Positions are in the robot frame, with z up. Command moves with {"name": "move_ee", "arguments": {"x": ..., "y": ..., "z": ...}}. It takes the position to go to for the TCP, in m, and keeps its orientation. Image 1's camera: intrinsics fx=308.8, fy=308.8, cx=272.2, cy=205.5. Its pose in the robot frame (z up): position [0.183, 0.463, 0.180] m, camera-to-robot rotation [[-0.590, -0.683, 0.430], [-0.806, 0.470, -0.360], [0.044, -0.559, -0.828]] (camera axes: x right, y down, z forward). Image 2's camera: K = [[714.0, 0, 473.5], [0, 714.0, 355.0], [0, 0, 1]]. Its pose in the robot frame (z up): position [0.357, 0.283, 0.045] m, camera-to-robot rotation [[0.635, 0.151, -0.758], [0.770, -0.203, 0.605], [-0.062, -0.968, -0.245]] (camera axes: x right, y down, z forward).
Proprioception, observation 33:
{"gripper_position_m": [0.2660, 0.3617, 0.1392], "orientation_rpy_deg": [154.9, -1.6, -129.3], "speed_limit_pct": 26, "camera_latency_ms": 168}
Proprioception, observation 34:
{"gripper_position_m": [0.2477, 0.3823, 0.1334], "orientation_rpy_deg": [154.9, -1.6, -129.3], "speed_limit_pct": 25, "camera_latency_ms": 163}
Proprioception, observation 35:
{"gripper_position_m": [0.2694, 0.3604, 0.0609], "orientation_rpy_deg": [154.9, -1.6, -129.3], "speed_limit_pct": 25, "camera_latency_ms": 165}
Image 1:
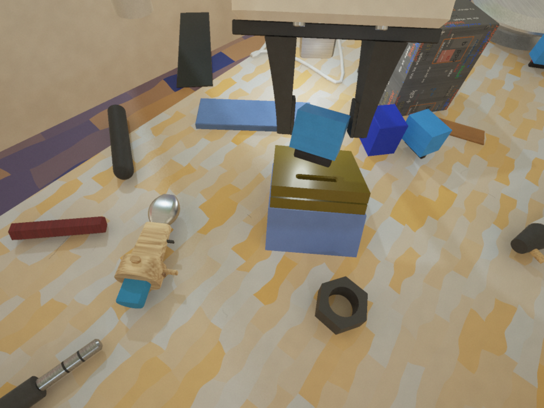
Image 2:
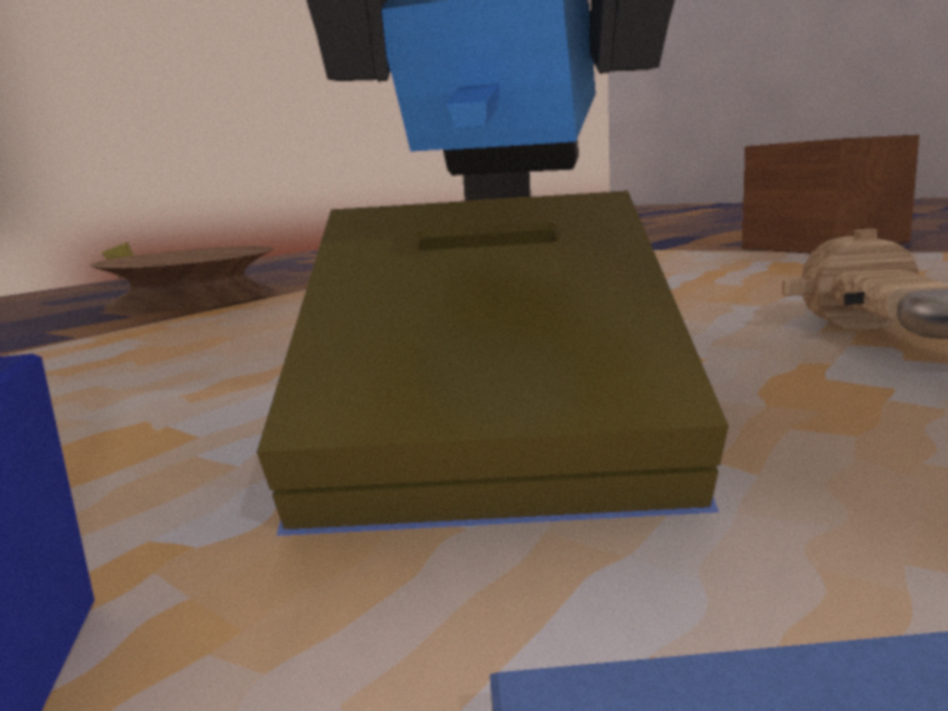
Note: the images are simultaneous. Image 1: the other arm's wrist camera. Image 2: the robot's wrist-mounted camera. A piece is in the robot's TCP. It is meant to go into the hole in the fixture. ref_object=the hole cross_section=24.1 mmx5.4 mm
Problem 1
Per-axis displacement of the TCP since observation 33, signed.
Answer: [0.0034, -0.0013, -0.0783]
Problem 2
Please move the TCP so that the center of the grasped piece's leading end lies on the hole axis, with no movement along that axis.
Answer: {"name": "move_ee", "arguments": {"x": 0.2674, "y": 0.3555, "z": 0.0602}}
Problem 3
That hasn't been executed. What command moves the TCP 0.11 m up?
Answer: {"name": "move_ee", "arguments": {"x": 0.2694, "y": 0.3604, "z": 0.1709}}
